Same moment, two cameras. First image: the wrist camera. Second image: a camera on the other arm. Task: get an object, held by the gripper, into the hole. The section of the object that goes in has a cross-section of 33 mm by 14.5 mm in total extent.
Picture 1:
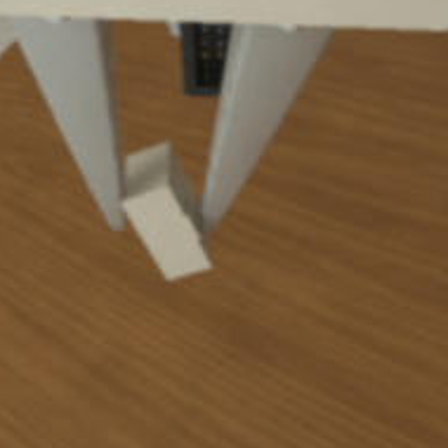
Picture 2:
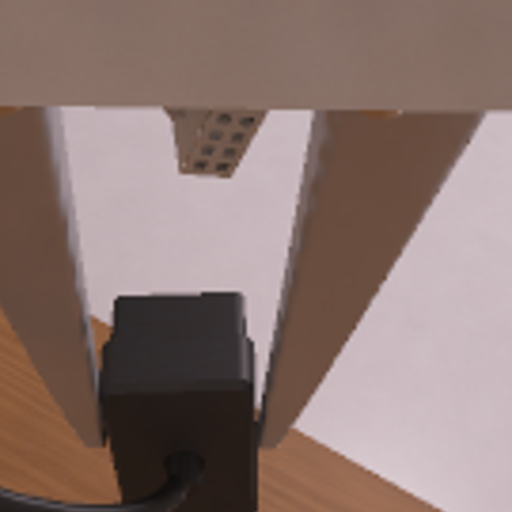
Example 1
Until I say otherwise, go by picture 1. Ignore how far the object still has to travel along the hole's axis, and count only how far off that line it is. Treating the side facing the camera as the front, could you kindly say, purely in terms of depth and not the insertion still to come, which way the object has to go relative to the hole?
Toward the back

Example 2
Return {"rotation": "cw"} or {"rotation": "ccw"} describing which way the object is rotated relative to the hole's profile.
{"rotation": "ccw"}

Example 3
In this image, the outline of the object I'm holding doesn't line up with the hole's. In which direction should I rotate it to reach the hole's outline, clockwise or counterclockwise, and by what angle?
Clockwise, 20°.

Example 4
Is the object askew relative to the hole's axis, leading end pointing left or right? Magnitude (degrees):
5° left

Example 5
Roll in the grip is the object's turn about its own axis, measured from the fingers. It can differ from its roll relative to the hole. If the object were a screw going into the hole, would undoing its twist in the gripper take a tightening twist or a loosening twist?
It would take a tightening twist of 25 degrees.

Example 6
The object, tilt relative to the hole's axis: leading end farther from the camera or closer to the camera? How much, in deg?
17° farther

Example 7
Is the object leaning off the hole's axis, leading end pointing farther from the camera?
yes

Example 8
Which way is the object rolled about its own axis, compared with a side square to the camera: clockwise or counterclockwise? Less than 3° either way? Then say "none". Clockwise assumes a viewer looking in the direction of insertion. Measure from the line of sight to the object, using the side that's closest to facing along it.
counterclockwise
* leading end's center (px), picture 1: [168, 187]
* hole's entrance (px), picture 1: [212, 57]
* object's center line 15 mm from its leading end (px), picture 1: [168, 215]
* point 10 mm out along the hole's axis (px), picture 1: [210, 74]
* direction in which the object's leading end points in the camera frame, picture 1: [0.01, -0.63, 0.77]
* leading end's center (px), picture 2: [226, 136]
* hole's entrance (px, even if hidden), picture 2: [185, 368]
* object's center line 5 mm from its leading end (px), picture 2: [223, 120]
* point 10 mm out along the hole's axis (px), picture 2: [186, 332]
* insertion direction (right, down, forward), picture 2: [-0.01, 0.80, -0.60]
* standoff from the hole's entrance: 70.1 mm
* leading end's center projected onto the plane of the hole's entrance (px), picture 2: [231, 349]
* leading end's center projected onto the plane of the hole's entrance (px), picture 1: [188, 46]
